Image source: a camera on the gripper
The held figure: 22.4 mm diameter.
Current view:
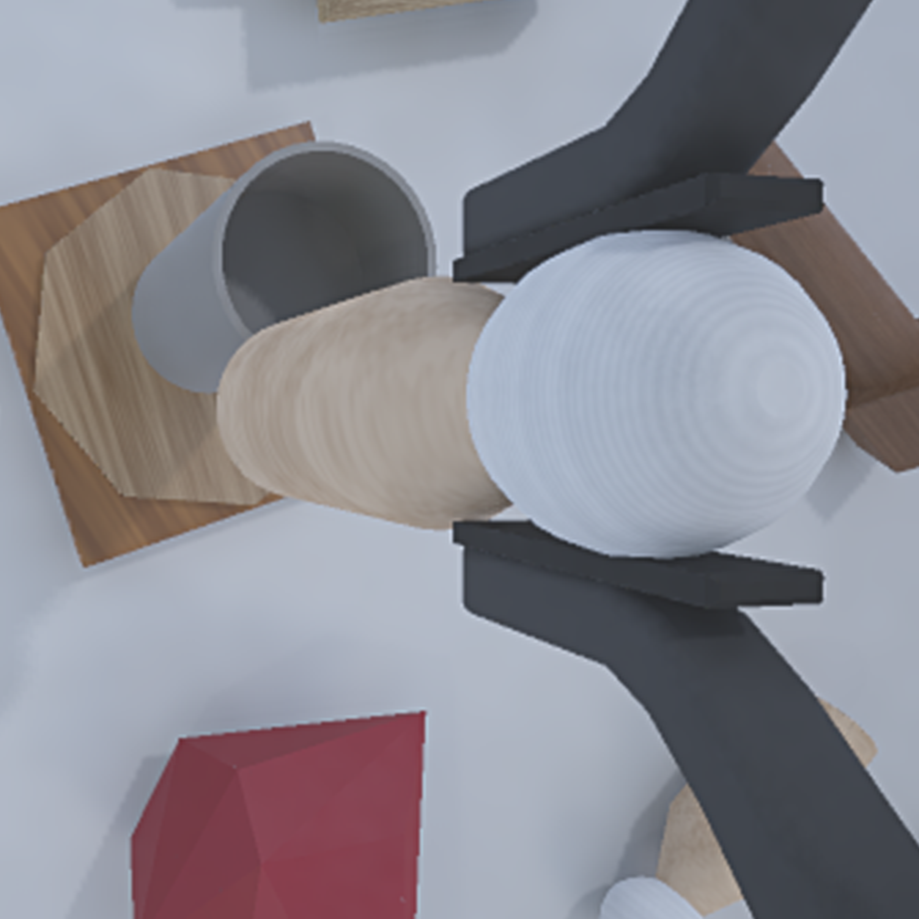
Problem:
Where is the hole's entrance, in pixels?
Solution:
(327, 259)
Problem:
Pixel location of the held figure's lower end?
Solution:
(300, 409)
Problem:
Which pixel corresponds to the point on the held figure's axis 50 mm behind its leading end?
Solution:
(542, 399)
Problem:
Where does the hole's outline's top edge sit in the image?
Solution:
(300, 152)
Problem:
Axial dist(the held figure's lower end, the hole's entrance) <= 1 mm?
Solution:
yes
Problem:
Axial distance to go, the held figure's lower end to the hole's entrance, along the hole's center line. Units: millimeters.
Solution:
0.1 mm
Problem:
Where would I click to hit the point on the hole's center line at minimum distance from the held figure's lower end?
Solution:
(327, 259)
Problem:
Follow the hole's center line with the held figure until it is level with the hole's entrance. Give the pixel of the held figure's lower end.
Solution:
(300, 409)
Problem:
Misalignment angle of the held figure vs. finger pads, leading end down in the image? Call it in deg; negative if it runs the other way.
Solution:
0
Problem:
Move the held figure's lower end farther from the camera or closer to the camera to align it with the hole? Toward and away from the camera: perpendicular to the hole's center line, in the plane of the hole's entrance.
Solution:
farther
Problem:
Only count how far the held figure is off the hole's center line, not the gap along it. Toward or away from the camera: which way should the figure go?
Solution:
Away from the camera
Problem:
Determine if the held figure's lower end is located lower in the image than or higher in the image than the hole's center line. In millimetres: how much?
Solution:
lower, 17.6 mm
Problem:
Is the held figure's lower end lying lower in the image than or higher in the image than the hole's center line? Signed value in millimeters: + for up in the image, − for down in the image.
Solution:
-17.6
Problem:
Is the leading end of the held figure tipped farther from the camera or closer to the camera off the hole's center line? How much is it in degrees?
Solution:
0°
